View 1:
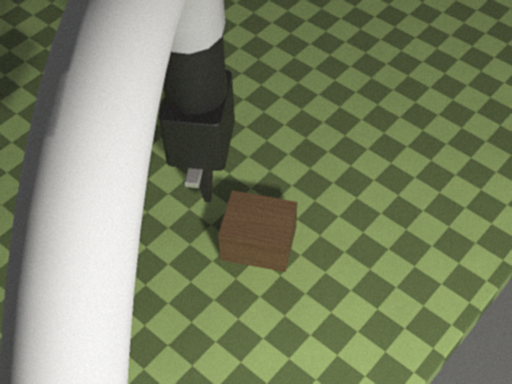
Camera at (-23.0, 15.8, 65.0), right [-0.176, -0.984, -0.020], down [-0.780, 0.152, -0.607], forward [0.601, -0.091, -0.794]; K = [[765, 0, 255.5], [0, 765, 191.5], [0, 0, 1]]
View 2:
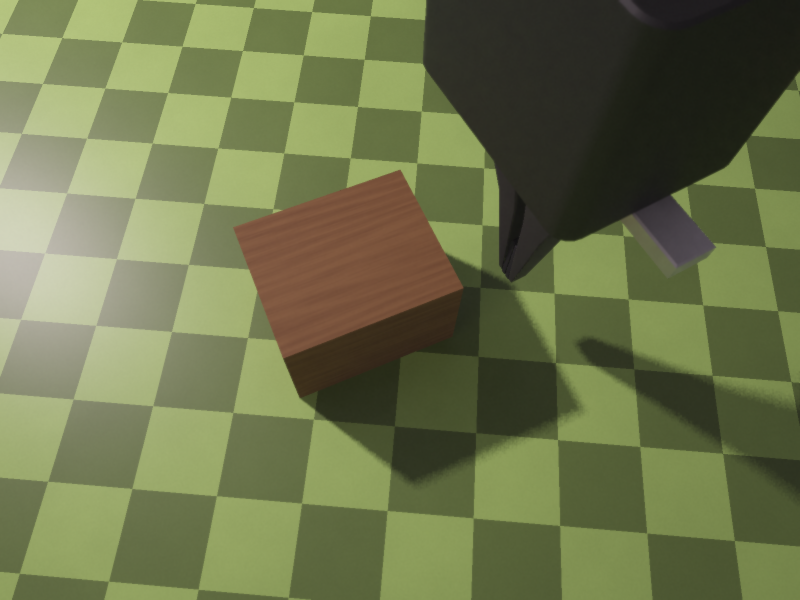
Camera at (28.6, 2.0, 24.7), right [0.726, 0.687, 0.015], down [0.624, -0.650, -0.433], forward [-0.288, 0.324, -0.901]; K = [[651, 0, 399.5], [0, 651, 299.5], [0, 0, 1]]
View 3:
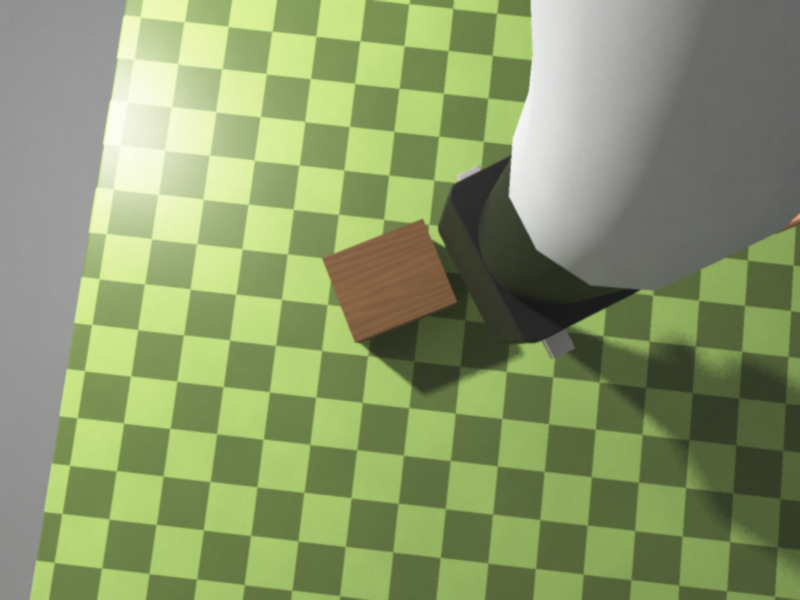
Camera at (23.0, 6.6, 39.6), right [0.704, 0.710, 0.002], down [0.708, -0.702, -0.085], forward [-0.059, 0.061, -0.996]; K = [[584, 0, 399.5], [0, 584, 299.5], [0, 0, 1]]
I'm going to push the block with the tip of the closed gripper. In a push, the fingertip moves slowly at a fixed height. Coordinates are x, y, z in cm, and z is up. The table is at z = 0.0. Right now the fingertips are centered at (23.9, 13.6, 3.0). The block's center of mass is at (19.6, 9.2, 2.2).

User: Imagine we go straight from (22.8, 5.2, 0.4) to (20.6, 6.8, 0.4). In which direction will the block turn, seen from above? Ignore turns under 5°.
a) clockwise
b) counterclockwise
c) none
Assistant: a
